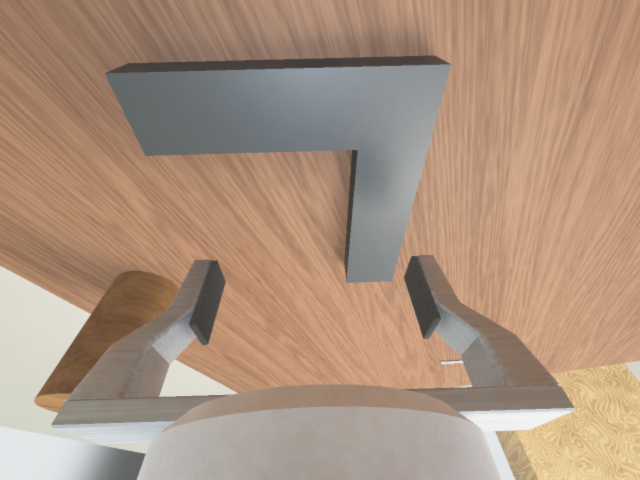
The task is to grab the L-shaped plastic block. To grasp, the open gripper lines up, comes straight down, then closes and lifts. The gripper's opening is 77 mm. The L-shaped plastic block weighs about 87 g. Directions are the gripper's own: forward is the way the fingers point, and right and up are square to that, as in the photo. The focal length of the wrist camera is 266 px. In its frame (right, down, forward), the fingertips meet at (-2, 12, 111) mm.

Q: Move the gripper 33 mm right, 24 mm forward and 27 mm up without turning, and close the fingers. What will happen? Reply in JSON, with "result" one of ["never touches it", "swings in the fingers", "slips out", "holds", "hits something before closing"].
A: {"result": "never touches it"}

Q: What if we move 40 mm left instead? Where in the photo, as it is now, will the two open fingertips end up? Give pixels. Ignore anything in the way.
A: (124, 273) and (311, 268)

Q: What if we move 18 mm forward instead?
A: (231, 240) and (396, 237)

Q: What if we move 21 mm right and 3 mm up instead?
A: (273, 264) and (460, 260)

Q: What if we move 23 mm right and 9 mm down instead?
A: (280, 282) and (454, 278)

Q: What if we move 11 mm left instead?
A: (195, 271) and (380, 267)

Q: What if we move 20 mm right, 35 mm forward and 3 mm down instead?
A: (277, 221) and (425, 218)

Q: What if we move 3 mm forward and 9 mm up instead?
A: (218, 251) and (410, 247)
